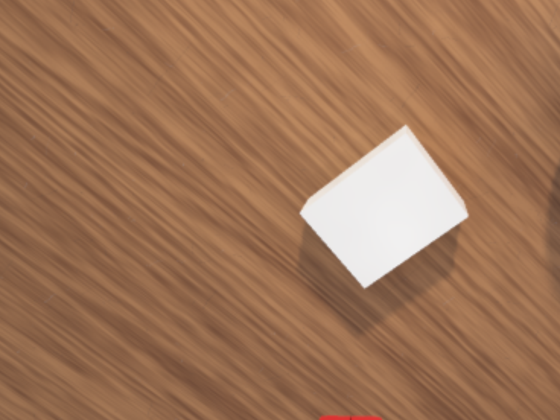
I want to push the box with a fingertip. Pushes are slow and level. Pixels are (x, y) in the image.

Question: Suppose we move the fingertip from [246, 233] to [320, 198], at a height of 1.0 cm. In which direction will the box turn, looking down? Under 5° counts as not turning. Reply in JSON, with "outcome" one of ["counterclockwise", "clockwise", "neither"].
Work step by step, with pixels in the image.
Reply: In the image, it goes mostly right.
The center of mass is at [385, 207].
The push's line passes above the center of mass.
Pushing right, above the center of mass, turns it clockwise.
Answer: {"outcome": "clockwise"}
